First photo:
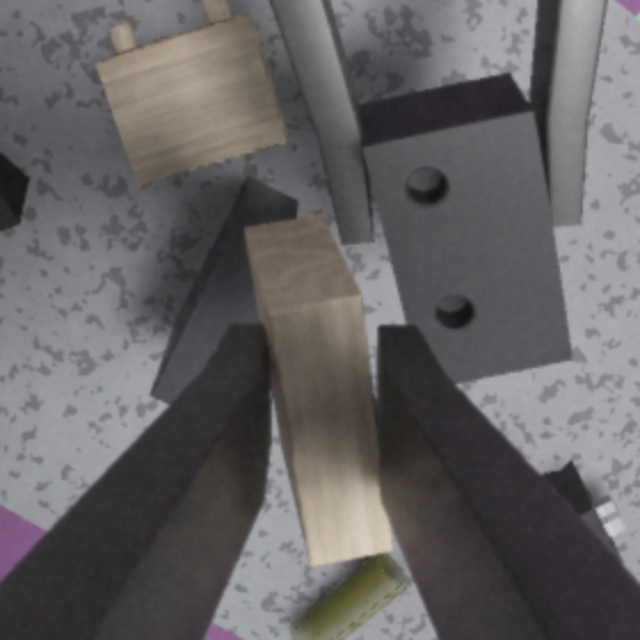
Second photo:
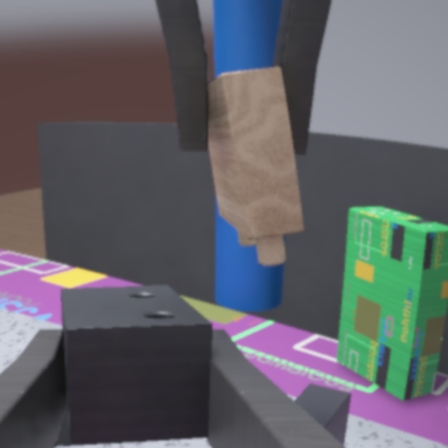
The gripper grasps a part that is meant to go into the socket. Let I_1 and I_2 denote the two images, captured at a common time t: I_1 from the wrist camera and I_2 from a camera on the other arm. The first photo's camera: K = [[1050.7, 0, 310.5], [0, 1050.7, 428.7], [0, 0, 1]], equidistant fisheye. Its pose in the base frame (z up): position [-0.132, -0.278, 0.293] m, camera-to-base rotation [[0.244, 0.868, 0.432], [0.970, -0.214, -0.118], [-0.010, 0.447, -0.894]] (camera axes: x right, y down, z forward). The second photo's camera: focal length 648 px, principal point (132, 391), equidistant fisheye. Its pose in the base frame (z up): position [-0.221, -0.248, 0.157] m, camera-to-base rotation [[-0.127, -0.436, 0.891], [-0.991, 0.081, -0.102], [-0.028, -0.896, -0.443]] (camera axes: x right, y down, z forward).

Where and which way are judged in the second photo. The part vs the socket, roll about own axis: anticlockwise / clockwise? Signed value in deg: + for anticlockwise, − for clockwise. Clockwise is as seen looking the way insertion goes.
-7

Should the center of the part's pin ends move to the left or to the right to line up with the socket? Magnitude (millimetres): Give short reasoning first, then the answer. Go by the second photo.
Leading end at (260, 252), socket at (150, 304)
Gap along the axis ≈ 12.5 mm
Pushed straight in, it lands at (259, 301)
Its miss has a component of 108.9 px to the right
Scale that way ≈ 4.01 px/mm
Offset = 108.9 / 4.01 = 27.2 mm
=> left, 27.2 mm

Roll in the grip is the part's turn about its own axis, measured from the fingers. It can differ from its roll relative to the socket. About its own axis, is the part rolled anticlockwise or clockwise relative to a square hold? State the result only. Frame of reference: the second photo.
anticlockwise

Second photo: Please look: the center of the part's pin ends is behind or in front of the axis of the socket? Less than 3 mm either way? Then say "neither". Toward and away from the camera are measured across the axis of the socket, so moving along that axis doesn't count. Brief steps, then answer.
The second photo: leading end at (260, 252), socket at (150, 304)
The first photo: leading end at (293, 319), socket at (441, 252)
Let g be the gap along the axis, d the offset away from the second photo's camera, and s the offset to the right in the second photo
s ≈ 27.2 mm
In the second photo it looks 13.2 mm out along the axis: 0.98 g + 0.18 d - 0.02 s = 13.2
In the first photo it looks 5.7 mm out along the axis: 0.43 g + 0.87 d - 0.22 s = 5.7
Solving: g = 12.7 mm, d = 7.1 mm
=> behind

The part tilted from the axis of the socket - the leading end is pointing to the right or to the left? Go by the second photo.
right

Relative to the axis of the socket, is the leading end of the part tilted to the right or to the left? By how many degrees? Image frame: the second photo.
right, 9°

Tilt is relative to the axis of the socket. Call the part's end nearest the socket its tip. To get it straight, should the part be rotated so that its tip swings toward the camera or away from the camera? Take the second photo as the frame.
Toward the camera

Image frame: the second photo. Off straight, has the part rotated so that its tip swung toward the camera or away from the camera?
Away from the camera
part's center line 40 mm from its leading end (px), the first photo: (330, 428)
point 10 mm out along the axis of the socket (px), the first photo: (447, 276)
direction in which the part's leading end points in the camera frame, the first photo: [-0.15, -0.48, 0.86]
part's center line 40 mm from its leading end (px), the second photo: (237, 94)
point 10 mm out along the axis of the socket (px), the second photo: (150, 263)
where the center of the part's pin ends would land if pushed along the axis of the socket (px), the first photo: (295, 287)

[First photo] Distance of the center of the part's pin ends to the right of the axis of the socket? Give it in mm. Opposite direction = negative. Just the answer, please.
-27.7
